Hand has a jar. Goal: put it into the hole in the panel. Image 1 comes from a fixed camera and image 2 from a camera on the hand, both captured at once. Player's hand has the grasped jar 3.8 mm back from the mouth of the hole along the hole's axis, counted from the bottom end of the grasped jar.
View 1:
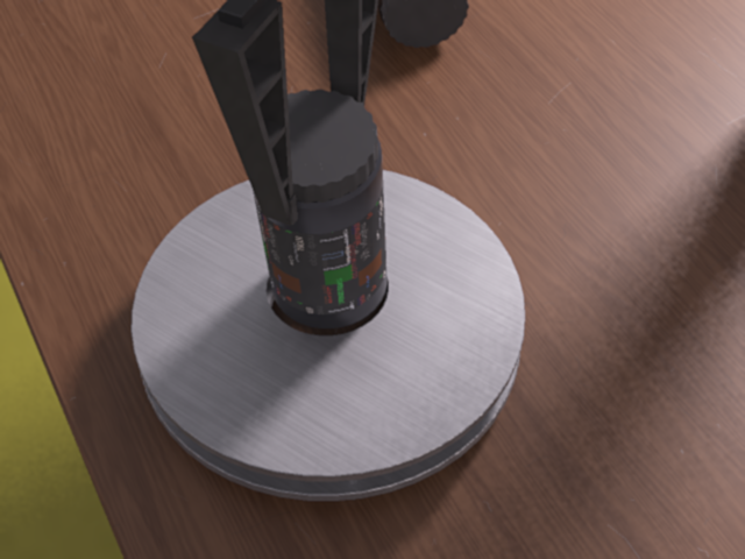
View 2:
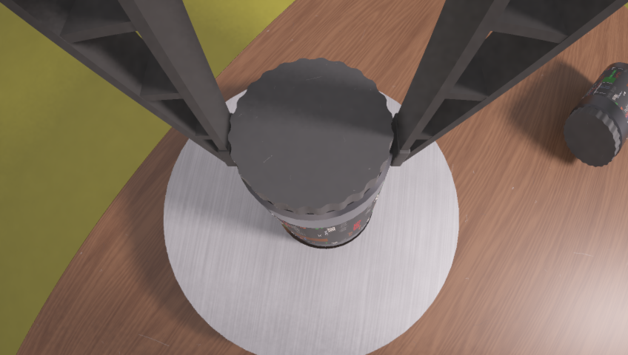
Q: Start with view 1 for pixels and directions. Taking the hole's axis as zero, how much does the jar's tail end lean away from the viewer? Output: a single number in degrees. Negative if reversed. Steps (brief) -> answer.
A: Lower end at (329, 281)
50 mm back along its center line: (323, 226)
If it were straight, that would be at (326, 220)
The difference has a component of 5.4 px toward the viewer
At about 1.44 px/mm, that's 5.4 / 1.44 = 3.8 mm
Its tail end leans asin(3.8 / 50) = 4° that way, so its lower end points away from the viewer
So: -4
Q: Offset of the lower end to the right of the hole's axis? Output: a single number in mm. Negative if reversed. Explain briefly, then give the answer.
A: Lower end at (329, 281), hole at (327, 286)
Gap along the axis ≈ 3.8 mm
Pushed straight in, it lands at (329, 286)
Its miss has a component of 2.2 px to the right
Scale that way ≈ 1.81 px/mm
Offset = 2.2 / 1.81 = 1.2 mm
So: 1.2
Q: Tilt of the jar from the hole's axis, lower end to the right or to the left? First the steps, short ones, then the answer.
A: Lower end at (329, 281)
50 mm back along its center line: (323, 226)
If it were straight, that would be at (326, 220)
The difference has a component of 3.6 px to the left
At about 1.94 px/mm, that's 3.6 / 1.94 = 1.9 mm
Its tail end leans asin(1.9 / 50) = 2° that way, so its lower end points to the right
So: Right
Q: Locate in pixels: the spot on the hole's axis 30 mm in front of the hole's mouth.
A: (325, 251)
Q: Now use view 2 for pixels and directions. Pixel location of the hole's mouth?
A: (324, 199)
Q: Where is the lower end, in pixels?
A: (326, 199)
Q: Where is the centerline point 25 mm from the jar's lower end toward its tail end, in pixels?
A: (324, 190)
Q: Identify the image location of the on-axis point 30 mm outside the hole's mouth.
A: (326, 188)
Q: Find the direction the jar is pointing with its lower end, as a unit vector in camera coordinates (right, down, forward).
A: [0.08, 0.28, 0.96]
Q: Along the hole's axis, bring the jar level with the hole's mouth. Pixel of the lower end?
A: (325, 201)
